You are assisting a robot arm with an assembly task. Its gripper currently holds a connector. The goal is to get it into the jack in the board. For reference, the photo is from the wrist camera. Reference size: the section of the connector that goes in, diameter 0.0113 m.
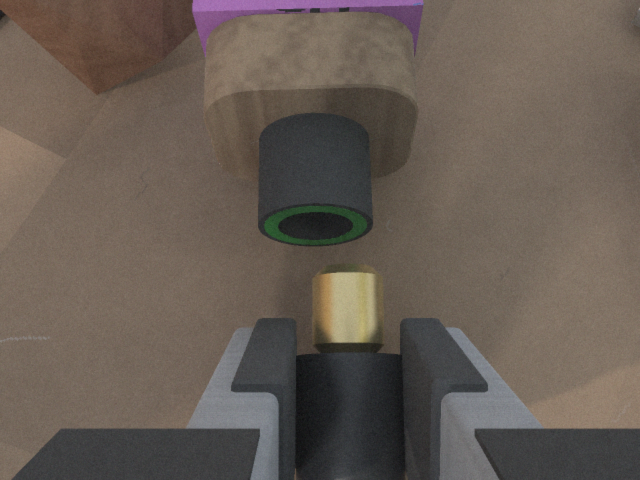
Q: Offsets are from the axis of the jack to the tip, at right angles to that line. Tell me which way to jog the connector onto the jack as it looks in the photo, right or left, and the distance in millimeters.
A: Left, 4.9 millimeters

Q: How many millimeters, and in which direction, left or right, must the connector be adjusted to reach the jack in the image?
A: 4.9 mm, left

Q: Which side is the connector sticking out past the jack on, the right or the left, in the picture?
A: right

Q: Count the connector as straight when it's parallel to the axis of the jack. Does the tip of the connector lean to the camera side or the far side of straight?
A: It leans to the camera side, by 8°.

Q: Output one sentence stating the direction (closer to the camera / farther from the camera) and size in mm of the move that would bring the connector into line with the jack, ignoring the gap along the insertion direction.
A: Move it 5.7 mm closer to the camera.

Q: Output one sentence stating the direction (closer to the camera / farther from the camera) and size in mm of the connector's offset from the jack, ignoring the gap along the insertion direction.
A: The connector is 5.7 mm farther from the camera.

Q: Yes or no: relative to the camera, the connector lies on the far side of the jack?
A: Yes
